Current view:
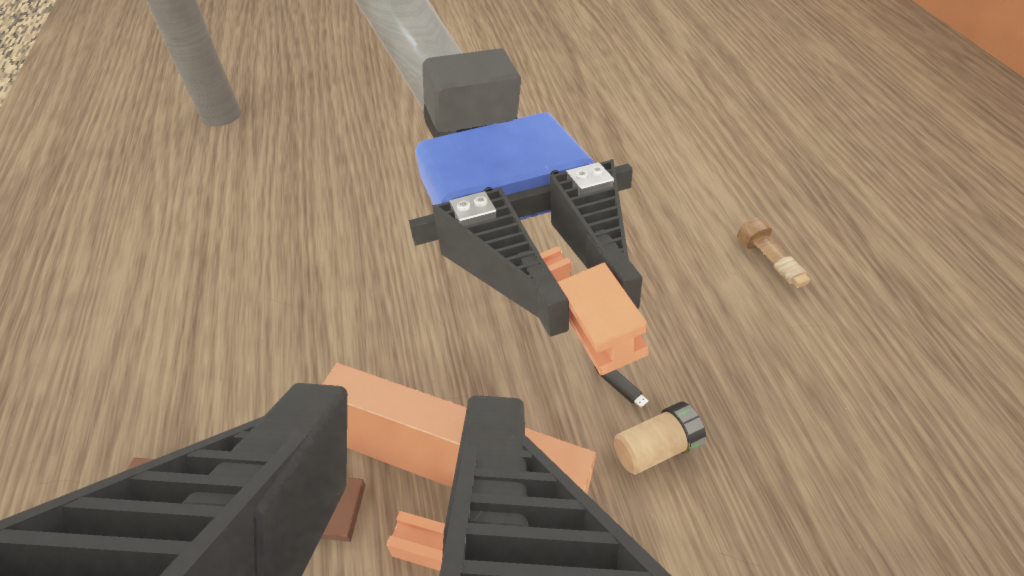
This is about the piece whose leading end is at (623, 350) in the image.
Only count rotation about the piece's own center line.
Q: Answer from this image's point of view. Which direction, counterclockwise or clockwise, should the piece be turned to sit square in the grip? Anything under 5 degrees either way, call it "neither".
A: clockwise

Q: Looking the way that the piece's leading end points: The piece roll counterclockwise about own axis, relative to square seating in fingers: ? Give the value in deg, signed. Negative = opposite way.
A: -9

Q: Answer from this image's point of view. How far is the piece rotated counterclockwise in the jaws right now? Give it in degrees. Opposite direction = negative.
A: 9

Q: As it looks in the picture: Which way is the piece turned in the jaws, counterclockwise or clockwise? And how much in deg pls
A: counterclockwise, 9 degrees
